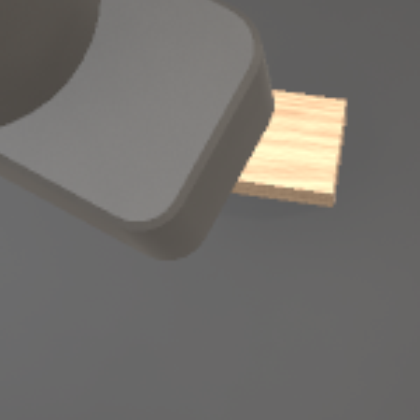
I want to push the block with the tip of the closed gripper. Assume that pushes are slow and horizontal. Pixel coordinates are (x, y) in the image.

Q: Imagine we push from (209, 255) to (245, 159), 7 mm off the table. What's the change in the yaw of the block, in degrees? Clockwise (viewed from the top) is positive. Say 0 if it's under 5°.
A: 30
